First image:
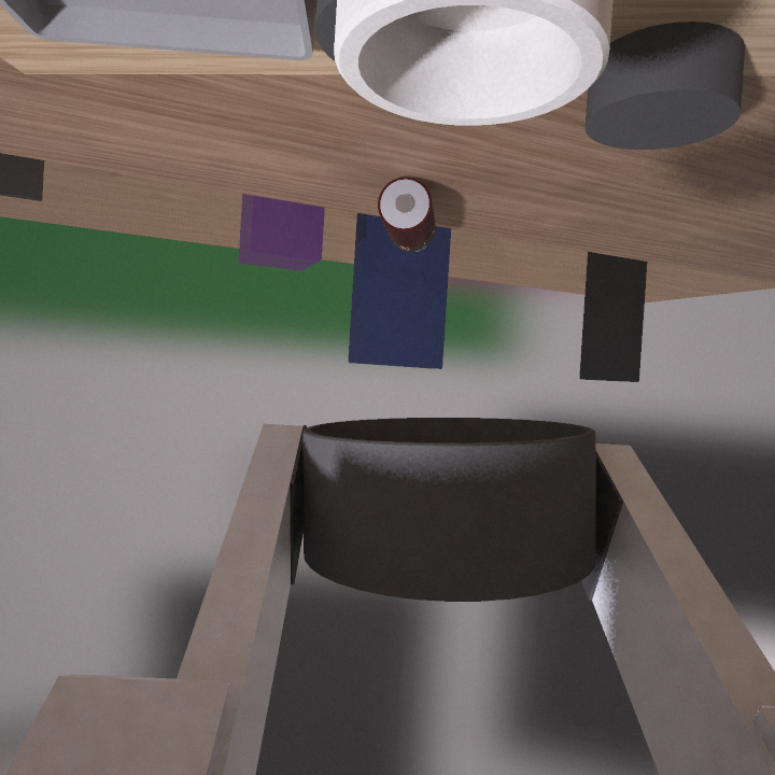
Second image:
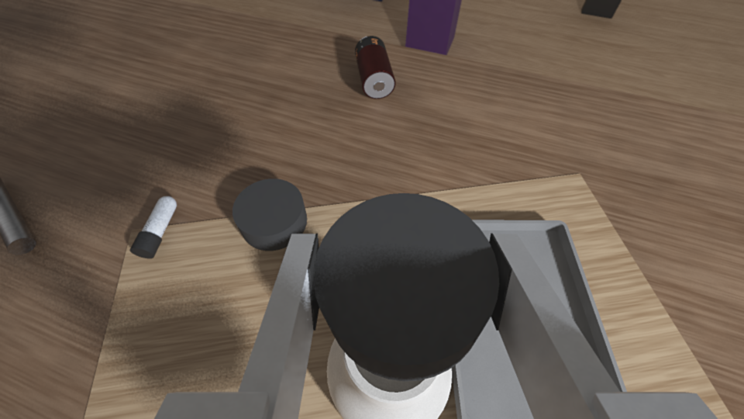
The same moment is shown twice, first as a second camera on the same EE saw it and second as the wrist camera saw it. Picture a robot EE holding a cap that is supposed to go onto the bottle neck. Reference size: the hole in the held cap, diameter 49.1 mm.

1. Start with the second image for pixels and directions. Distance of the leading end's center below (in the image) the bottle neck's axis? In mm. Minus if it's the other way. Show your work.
Leading end at [403, 295], bottle neck at [393, 345]
Gap along the axis ≈ 64.5 mm
Pushed straight on, it lands at [393, 346]
Its miss has a component of 0.3 px down in the image
Scale that way ≈ 2.2 px/mm
Offset = 0.3 / 2.2 = 0.1 mm
Final answer: 0.1

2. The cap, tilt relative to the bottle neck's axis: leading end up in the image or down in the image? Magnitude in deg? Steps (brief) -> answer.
Leading end at [403, 295]
20 mm back along its center line: [404, 270]
If it were straight, that would be at [408, 269]
The difference has a component of 0.1 px down in the image
At about 3.23 px/mm, that's 0.1 / 3.23 = 0.0 mm
Its rear end leans asin(0.0 / 20) = 0° that way
Final answer: 0 degrees

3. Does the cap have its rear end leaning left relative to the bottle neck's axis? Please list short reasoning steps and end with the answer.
Leading end at [403, 295]
20 mm back along its center line: [404, 270]
If it were straight, that would be at [408, 269]
The difference has a component of 4.8 px left
At about 3.48 px/mm, that's 4.8 / 3.48 = 1.4 mm
Its rear end leans asin(1.4 / 20) = 4° that way, so its leading end points right
Final answer: Yes
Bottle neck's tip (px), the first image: [467, 72]
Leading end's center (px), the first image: [445, 427]
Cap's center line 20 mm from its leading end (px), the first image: [446, 536]
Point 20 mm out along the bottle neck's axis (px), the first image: [460, 182]
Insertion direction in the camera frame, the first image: [0.06, -1.00, -0.01]
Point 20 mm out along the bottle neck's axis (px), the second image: [396, 333]
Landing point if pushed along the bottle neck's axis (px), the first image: [468, 72]
